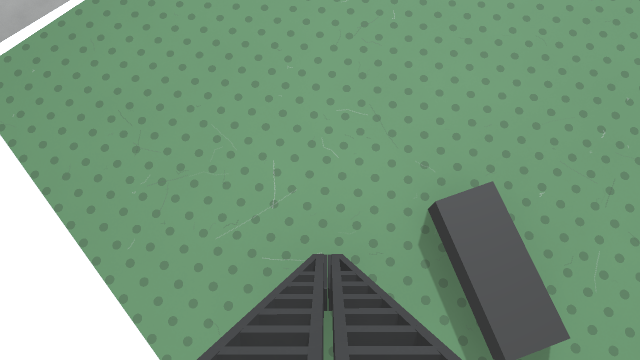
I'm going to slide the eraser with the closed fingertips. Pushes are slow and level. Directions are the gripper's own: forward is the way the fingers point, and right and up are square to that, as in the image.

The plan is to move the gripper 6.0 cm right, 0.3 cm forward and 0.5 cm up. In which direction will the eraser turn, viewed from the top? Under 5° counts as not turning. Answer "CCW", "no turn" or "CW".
CW

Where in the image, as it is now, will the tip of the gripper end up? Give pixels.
[487, 247]

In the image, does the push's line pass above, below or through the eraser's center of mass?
Above it

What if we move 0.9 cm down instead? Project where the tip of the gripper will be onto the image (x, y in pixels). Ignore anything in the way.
[327, 285]

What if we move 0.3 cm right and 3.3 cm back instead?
[339, 310]
